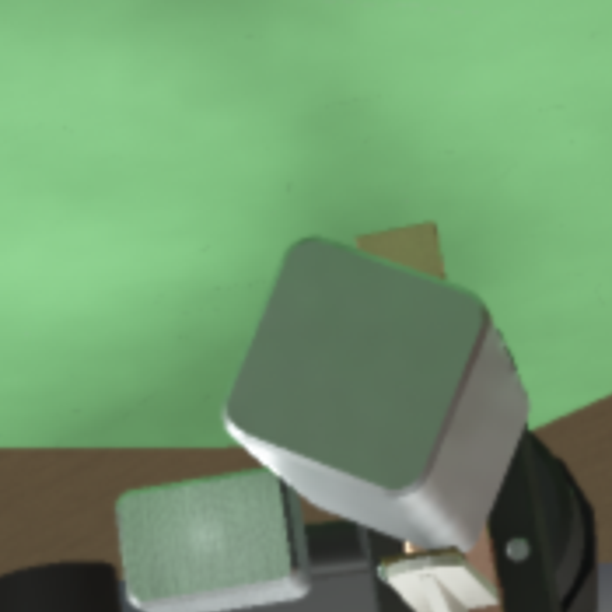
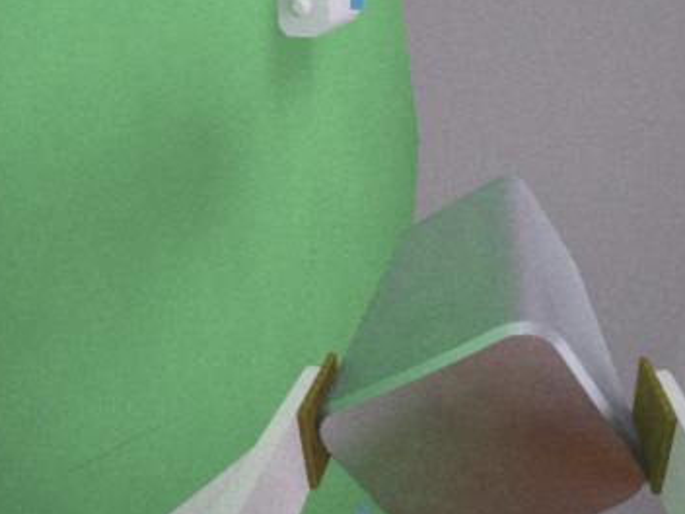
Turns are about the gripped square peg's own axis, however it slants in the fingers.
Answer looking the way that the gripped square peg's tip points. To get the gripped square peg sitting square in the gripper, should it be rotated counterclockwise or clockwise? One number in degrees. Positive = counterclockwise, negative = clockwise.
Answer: -31

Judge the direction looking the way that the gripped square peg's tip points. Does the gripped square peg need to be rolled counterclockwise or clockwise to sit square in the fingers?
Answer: Clockwise

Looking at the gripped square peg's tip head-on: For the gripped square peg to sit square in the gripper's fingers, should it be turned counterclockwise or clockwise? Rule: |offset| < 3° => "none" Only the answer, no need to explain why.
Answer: Counterclockwise
